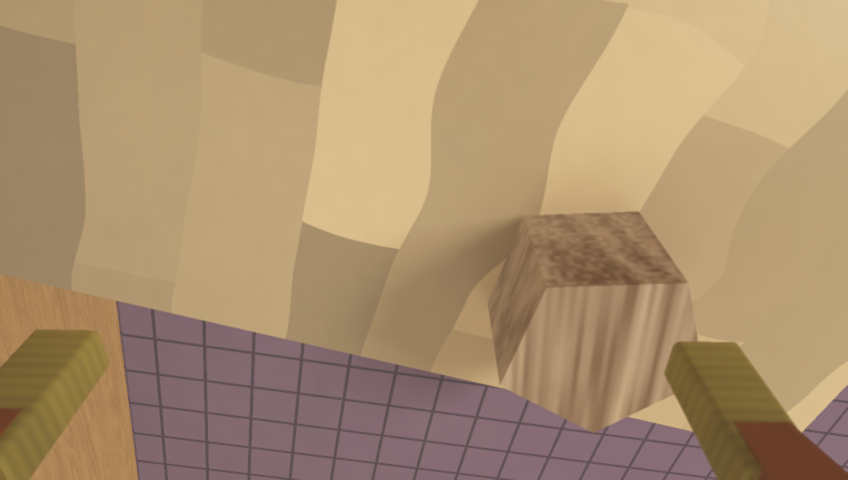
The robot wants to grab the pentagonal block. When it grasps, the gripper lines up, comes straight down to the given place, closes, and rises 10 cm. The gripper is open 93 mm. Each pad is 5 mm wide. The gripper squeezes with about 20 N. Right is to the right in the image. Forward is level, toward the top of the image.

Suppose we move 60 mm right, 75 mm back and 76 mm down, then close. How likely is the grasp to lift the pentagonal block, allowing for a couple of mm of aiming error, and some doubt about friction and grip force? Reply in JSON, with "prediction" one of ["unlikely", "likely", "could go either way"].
{"prediction": "unlikely"}
